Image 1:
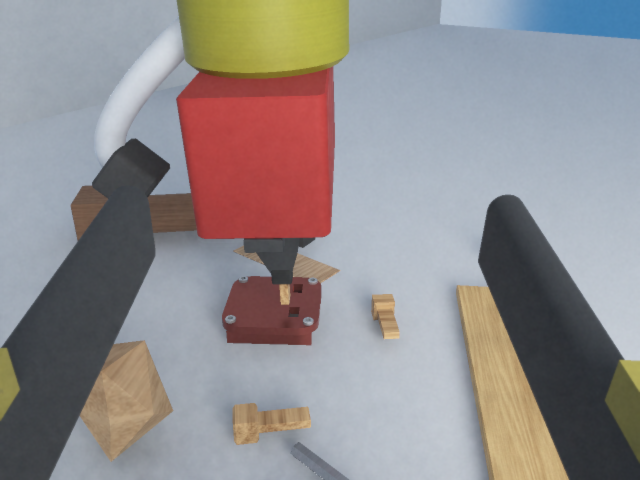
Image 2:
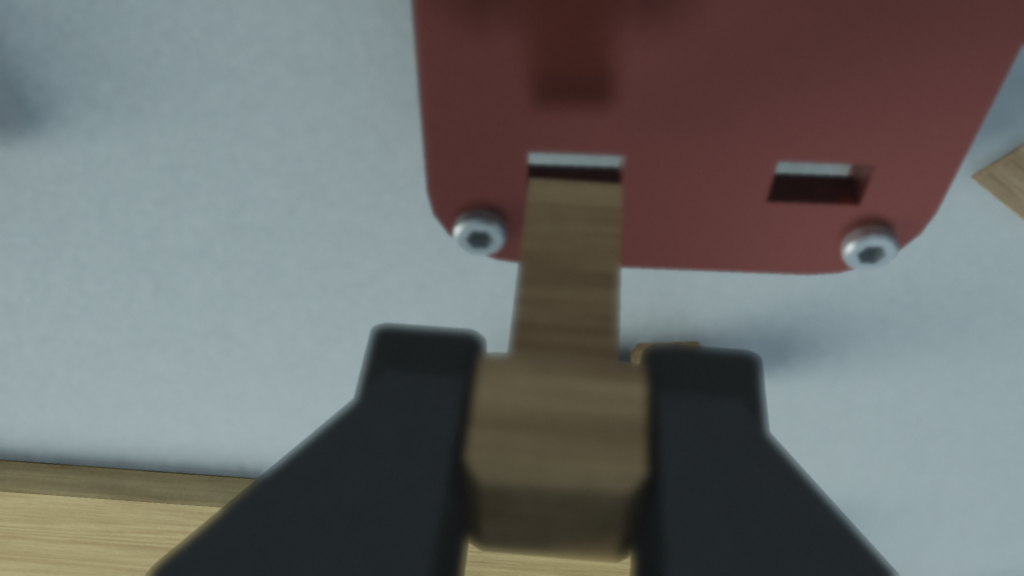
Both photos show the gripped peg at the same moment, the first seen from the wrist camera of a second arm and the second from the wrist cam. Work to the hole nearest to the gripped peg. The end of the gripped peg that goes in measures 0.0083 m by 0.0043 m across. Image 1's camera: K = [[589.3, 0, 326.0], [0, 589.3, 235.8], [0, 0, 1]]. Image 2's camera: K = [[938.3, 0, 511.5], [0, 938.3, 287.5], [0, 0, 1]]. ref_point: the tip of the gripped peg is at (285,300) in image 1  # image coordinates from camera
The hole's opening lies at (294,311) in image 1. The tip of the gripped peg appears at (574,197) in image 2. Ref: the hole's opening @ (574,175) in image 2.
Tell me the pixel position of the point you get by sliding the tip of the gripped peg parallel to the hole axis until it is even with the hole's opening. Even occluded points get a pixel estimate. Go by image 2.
(574,142)
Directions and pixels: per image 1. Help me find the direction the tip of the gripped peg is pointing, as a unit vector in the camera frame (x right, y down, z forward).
[0.03, 0.87, 0.49]
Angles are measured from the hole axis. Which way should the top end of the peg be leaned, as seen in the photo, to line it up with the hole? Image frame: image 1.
Right
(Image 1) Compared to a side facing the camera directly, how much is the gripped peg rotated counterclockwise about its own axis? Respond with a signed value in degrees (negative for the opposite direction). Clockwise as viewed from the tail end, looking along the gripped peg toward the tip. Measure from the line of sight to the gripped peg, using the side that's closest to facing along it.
-8
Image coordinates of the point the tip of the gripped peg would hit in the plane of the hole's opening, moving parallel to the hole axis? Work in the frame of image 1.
(286,312)
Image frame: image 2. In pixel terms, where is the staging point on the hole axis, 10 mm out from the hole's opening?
(575,249)
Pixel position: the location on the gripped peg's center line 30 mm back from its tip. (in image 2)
(553,486)
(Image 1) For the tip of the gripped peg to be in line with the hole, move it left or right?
right
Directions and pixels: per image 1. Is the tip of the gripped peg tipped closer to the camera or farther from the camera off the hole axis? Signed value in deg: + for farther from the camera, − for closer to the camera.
3
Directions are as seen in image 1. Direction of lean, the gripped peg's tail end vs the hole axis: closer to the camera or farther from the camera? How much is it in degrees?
closer, 3 deg
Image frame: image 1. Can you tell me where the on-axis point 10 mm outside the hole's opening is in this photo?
(293,296)
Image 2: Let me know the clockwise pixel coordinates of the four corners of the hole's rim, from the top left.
(528,152), (625,156), (619,196), (526,193)
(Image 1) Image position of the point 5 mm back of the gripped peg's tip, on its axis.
(285,292)
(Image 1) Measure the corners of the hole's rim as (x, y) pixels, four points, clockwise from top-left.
(289,306), (299,307), (298,317), (288,316)
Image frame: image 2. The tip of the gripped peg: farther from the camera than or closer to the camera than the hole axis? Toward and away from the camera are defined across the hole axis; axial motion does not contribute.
closer
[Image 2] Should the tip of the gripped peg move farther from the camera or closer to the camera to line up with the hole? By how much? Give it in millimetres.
farther, 4.3 mm
